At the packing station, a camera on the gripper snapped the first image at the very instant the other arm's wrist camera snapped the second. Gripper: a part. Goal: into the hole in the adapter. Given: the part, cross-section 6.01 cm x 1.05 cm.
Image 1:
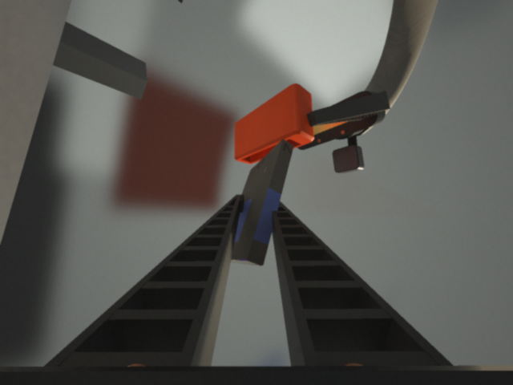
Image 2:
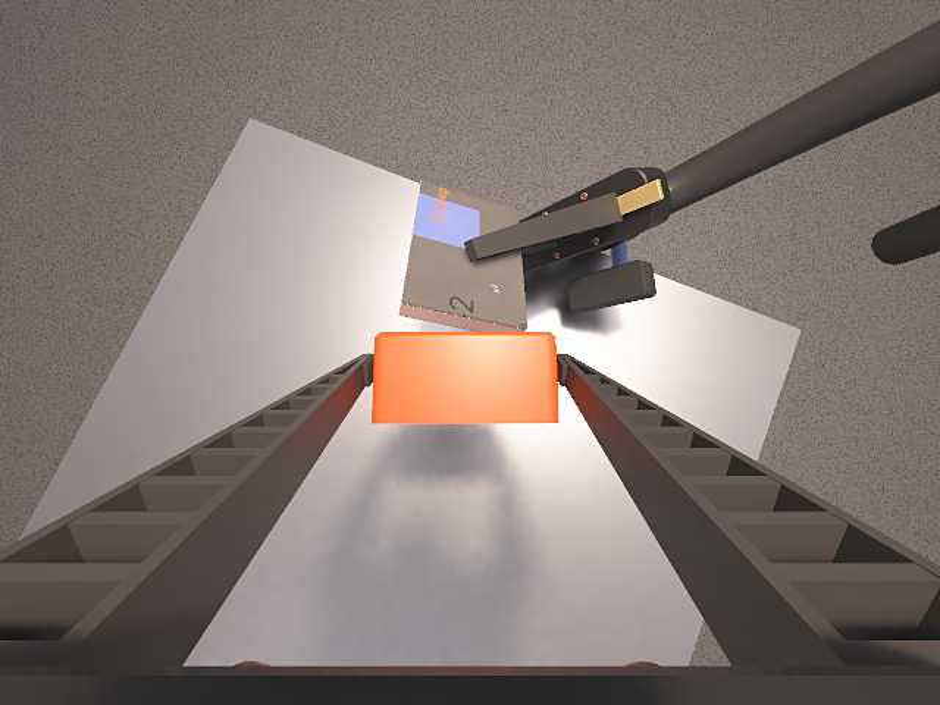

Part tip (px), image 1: [269, 158]
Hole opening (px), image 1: [266, 153]
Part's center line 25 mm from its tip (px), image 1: [261, 182]
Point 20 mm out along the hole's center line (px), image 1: [267, 174]
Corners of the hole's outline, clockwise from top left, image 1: [239, 160], [289, 139], [300, 144], [250, 163]
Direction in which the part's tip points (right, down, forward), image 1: [0.28, -0.86, 0.43]
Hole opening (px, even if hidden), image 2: [457, 335]
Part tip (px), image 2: [464, 323]
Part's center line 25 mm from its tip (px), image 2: [465, 283]
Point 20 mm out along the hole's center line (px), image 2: [458, 294]
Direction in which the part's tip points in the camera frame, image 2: [-0.02, 0.85, -0.53]
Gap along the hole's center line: 6 mm
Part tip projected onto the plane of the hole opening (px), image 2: [464, 335]
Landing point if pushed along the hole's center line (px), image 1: [269, 152]
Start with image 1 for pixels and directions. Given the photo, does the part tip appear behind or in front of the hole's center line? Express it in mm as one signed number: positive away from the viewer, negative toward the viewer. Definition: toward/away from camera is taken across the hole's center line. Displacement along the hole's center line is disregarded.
-2
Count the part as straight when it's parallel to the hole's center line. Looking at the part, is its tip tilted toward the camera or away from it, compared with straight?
away
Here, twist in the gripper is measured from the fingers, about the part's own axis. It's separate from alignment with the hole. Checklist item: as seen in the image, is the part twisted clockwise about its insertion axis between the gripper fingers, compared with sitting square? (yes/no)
Yes
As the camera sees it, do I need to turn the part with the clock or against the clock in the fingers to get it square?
against
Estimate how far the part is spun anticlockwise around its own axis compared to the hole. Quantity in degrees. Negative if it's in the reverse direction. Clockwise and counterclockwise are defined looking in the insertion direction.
17
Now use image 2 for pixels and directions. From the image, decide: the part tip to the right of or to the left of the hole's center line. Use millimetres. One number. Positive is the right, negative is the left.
3
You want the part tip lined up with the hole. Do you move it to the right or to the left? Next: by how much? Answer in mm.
3 mm left
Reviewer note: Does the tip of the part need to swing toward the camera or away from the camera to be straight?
The tip needs to swing 24° away from the camera.
